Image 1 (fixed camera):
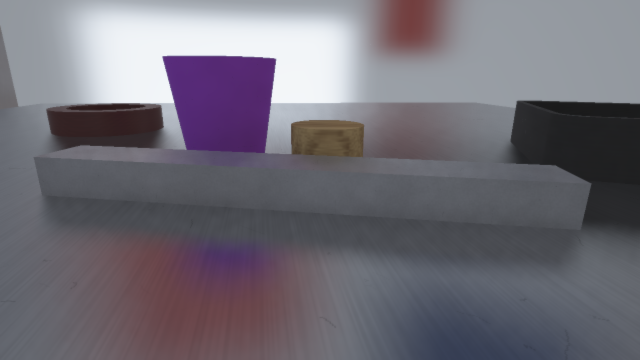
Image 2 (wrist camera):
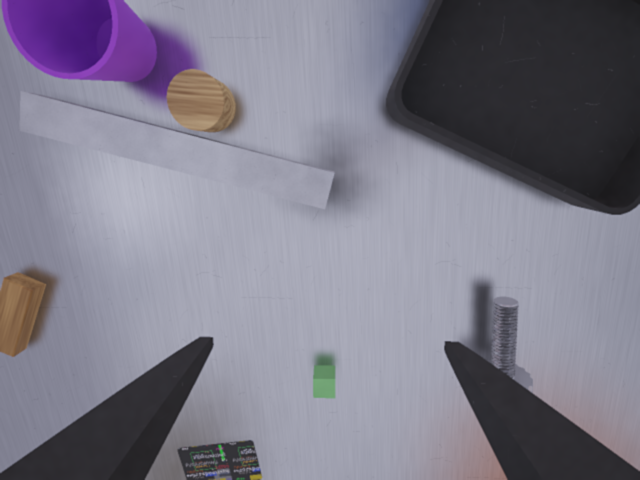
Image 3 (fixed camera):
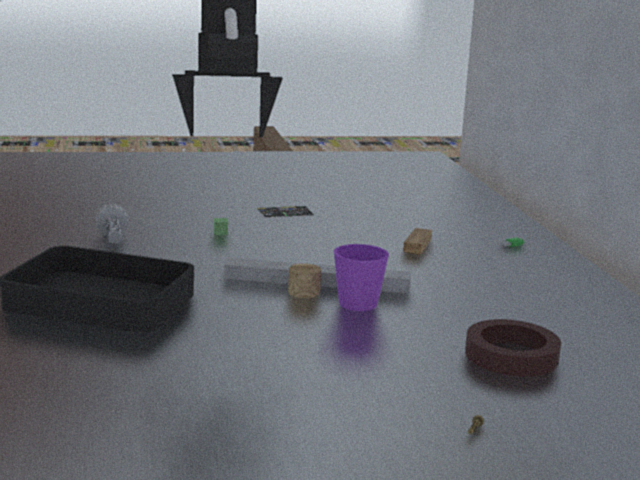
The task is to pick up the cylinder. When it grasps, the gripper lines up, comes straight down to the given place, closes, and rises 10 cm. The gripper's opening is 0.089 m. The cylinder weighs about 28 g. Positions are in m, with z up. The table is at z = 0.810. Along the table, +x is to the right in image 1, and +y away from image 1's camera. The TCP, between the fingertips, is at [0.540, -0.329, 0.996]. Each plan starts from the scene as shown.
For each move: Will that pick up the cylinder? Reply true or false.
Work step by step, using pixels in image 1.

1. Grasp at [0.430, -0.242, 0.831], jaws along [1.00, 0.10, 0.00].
Open fingertips: [249, 148] and [403, 146]
Their height above the table: 0.021 m
Way in: clear.
The fingers overlap it by 0.012 m from their tips.
Width at the pads: 0.040 m
Once gripped, the pads press on it about 10° from head-on.
Weight: about 28 g
Center of mass: [327, 152], 0.008 m horizontally from the middle of where it's gripped
The pads can hold that.
Answer: true

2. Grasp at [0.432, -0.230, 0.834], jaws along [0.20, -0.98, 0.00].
Open fingertips: [317, 128] and [353, 154]
Their height above the table: 0.024 m
Way in: clear.
The fingers overlap it by 0.009 m from their tips.
Width at the pads: 0.042 m
Once gripped, the pads press on it head-on.
Weight: about 28 g
Center of mass: [327, 152], 0.004 m horizontally from the middle of where it's gripped
The pads can hold that.
Answer: true
